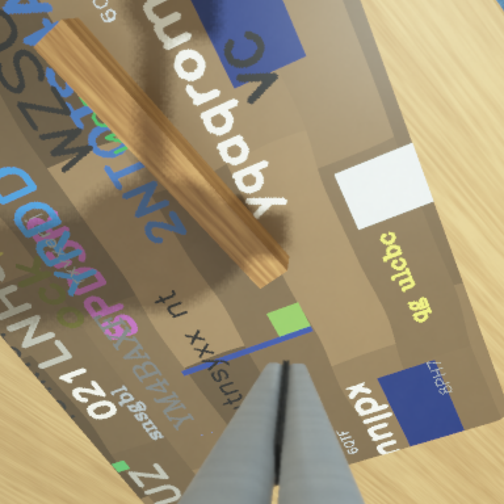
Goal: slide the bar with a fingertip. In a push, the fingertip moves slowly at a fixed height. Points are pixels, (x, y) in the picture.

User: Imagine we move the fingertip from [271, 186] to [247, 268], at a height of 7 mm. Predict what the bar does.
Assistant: It slides, and turns clockwise by about 15° (seen from above).
